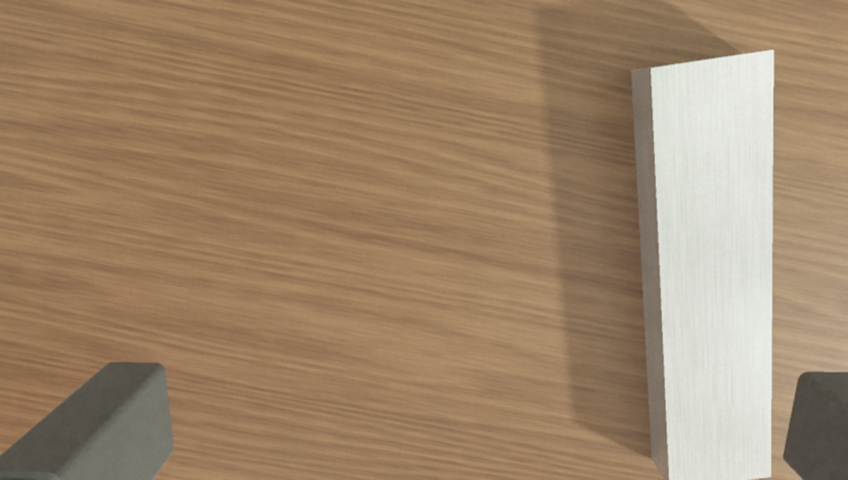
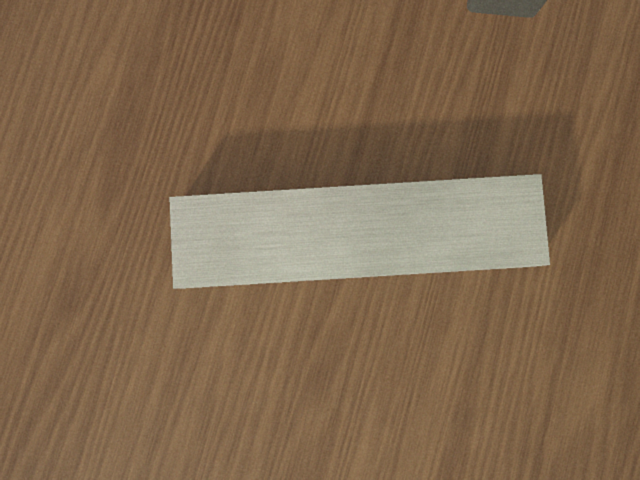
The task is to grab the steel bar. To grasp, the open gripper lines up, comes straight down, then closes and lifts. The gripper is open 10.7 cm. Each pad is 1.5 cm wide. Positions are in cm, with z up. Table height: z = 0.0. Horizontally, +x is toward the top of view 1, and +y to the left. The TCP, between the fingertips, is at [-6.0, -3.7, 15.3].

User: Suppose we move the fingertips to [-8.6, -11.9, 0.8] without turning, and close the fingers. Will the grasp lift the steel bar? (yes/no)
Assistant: yes
